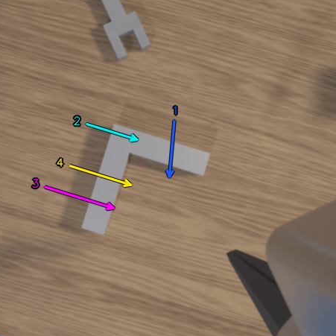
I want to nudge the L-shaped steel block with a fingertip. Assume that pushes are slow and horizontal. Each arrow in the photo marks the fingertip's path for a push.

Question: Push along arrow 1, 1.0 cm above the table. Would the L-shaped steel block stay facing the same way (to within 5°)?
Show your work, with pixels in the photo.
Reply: The push goes from (174, 120) to (169, 176).
In the photo, it goes mostly down.
The center of mass is at (134, 168).
The push's line passes right of the center of mass.
Pushing down, right of the center of mass, turns it clockwise.
Answer: No
